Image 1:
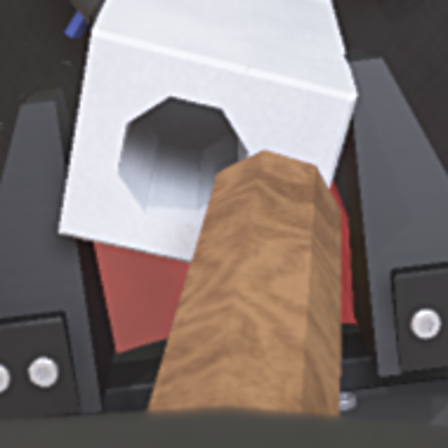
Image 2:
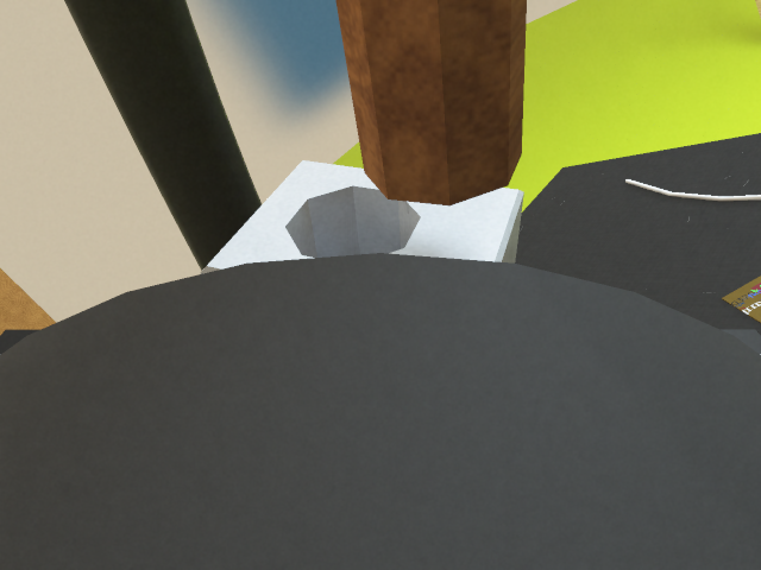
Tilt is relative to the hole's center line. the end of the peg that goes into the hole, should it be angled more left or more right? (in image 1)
left

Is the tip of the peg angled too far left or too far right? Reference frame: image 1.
Too far right

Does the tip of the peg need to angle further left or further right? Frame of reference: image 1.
Further left

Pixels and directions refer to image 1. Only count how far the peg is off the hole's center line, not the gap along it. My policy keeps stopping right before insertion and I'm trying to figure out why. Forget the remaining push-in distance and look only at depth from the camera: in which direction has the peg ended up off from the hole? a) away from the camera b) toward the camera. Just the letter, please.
a

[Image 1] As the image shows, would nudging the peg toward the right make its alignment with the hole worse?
Yes

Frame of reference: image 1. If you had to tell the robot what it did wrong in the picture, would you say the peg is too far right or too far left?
I'd say it's too far right.

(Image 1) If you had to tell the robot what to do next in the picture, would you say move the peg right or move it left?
I'd say move it left.
